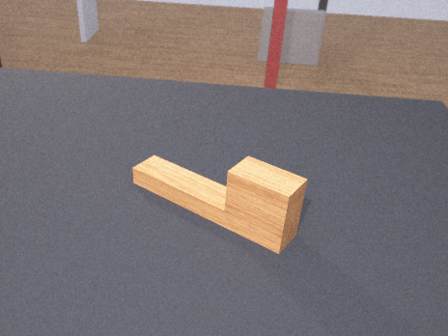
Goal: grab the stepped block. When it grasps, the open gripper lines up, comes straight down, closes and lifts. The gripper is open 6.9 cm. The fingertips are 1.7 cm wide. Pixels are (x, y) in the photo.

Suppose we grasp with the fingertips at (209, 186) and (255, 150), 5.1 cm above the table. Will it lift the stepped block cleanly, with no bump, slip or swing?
Yes
